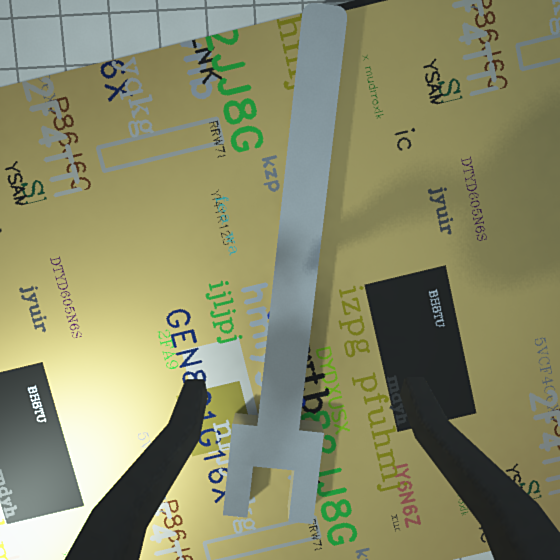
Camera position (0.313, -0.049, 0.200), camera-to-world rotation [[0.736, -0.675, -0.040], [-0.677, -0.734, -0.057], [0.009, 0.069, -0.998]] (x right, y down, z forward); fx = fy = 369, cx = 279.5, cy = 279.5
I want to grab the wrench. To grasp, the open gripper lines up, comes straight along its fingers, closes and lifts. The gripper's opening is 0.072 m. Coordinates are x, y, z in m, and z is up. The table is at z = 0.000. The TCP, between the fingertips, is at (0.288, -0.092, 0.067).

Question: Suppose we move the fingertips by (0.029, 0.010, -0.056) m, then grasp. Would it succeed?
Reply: Yes.

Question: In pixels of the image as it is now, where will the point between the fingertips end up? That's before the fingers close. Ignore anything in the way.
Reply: (325, 297)

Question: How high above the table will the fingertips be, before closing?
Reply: 0.011 m

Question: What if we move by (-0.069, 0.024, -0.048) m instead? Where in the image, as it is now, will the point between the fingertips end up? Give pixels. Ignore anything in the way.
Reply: (162, 411)

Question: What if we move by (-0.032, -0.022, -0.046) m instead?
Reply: (280, 428)

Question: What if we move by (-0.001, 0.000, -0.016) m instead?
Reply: (299, 376)
